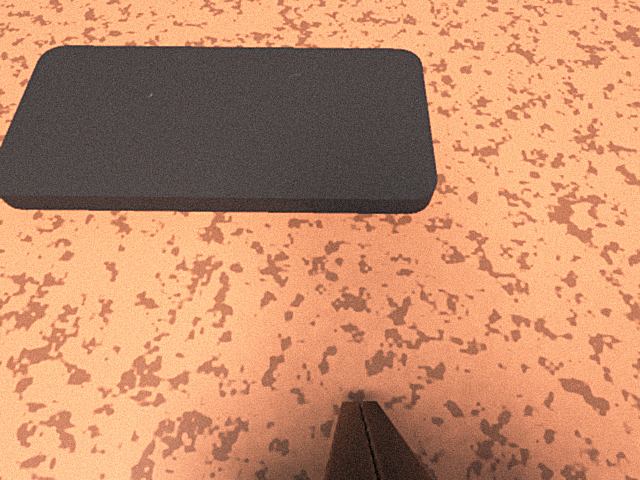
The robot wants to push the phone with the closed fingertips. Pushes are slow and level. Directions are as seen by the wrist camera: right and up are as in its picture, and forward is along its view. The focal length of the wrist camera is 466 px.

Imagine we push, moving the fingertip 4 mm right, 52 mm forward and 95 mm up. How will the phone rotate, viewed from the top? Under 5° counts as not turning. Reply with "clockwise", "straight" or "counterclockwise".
counterclockwise

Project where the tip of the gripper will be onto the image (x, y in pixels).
(357, 103)

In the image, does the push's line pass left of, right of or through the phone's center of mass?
Right of it
